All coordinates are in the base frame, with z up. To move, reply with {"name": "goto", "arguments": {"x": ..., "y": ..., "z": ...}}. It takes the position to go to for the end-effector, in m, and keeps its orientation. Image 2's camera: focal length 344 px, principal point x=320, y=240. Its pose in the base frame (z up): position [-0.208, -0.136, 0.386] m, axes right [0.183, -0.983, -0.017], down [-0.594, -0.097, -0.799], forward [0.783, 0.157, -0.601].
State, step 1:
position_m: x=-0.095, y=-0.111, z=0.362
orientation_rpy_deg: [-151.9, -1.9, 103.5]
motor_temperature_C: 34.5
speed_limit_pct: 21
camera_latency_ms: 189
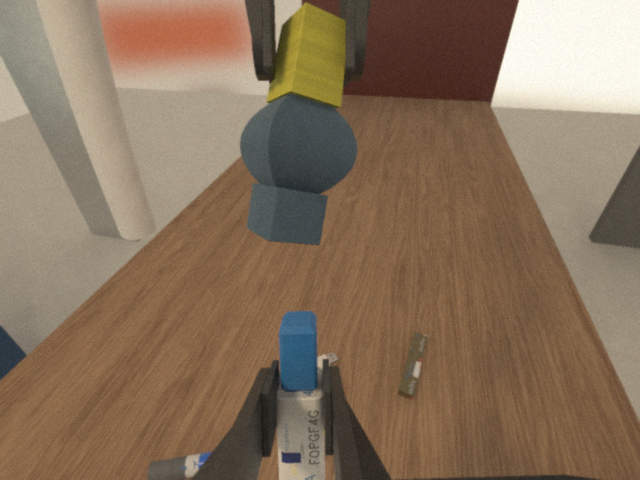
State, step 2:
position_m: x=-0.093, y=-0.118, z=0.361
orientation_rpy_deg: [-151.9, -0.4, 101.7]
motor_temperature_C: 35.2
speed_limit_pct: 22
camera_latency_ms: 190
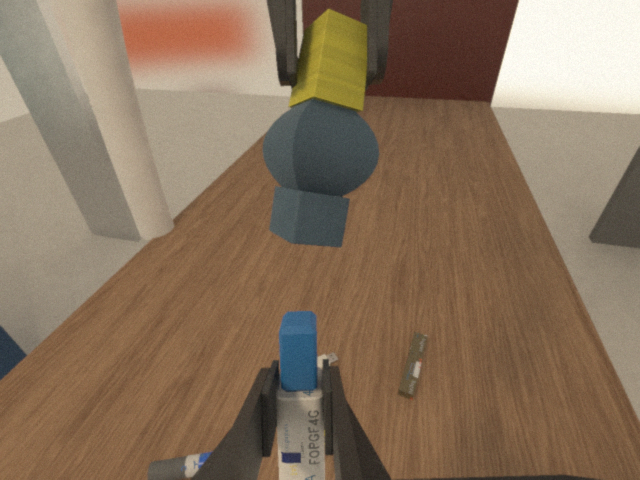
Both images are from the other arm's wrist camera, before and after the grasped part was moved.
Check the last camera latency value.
190 ms
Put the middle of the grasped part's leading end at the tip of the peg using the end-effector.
{"name": "goto", "arguments": {"x": -0.107, "y": -0.118, "z": 0.337}}
